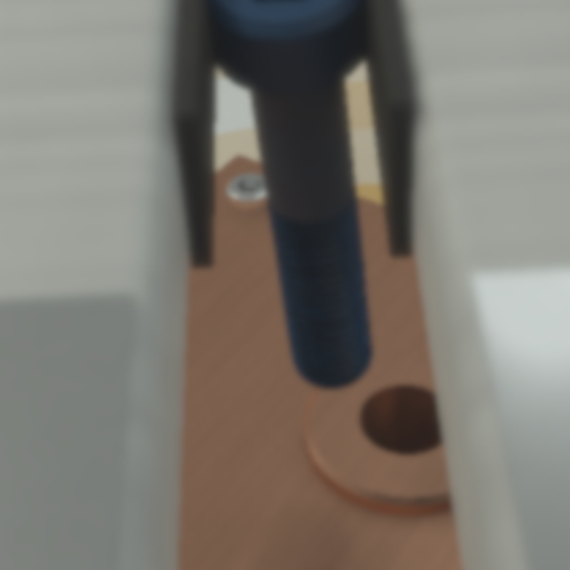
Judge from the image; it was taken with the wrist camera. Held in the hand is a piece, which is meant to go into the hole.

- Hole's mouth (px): (406, 418)
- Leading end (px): (332, 355)
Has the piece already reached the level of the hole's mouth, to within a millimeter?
No
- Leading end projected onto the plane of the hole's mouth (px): (337, 452)
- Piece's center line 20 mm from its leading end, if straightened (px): (320, 116)
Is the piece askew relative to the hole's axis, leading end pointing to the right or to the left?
Right
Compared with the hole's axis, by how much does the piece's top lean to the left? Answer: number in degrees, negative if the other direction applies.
2
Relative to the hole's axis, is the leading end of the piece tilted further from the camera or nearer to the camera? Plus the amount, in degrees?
14 deg further
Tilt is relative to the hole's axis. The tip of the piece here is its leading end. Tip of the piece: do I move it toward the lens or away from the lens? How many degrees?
Toward the lens, 14°
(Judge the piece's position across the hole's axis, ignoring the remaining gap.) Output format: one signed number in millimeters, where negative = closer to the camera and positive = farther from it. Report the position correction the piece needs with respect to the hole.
3
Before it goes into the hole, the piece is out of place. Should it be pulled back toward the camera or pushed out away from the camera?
Pushed out
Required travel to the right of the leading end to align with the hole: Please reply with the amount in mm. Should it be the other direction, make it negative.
5
